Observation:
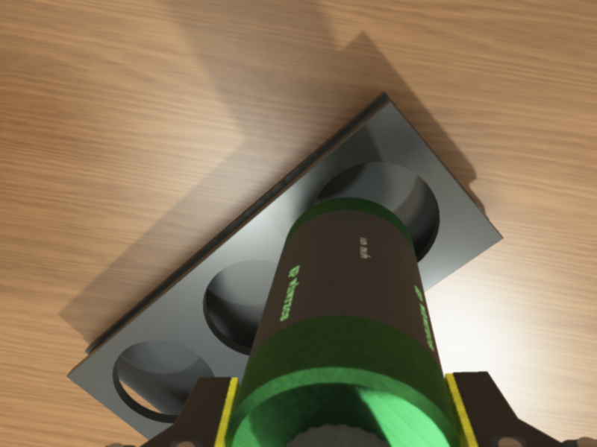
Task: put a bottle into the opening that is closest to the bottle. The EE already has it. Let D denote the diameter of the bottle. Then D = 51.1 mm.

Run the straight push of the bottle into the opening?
Not yet. Tilt the bottle's back end 3 degrees to the right, pivoting on its leading end. Move the bottle 12 mm to the right and 5 mm toward the viewer. Then guide it straight in.
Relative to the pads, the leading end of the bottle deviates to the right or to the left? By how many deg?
Right, 4 degrees
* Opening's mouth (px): [374, 223]
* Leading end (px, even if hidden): [348, 255]
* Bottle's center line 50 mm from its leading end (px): [345, 330]
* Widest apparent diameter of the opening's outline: 129 px
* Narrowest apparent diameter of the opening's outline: 116 px
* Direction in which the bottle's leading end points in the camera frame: [0.11, -0.40, 0.91]
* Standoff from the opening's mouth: 17 mm
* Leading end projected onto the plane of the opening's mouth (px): [346, 237]
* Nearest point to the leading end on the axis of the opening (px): [378, 240]
